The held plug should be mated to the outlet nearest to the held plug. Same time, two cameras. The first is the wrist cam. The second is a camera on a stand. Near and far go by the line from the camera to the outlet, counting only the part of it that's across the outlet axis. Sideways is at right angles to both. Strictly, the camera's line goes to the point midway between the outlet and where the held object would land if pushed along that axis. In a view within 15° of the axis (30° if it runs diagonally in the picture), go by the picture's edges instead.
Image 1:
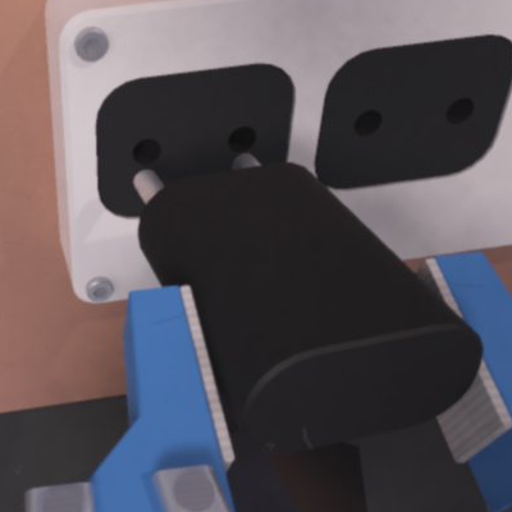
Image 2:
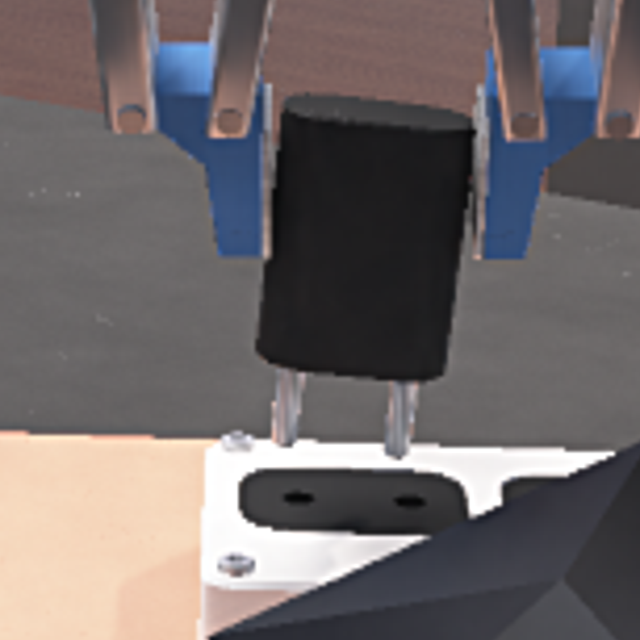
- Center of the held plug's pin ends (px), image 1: [193, 170]
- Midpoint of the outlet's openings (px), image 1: [194, 145]
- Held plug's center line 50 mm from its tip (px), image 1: [330, 348]
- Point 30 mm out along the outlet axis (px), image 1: [249, 231]
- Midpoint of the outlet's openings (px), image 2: [354, 500]
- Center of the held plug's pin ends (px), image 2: [339, 450]
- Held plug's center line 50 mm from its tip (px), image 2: [374, 162]
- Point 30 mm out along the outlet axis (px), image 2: [362, 331]
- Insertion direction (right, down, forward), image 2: [-0.07, 0.93, 0.35]
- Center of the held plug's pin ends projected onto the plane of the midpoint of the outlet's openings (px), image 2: [337, 499]
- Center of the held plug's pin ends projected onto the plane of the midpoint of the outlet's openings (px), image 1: [180, 147]
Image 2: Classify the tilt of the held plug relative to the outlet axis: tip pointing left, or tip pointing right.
Left
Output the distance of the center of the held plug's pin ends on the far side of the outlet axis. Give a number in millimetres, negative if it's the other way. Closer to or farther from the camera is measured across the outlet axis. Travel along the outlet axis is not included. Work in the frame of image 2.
0
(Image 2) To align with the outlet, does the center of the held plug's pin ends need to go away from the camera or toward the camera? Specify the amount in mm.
0 mm
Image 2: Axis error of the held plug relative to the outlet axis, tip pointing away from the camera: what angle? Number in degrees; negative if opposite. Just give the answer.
-1
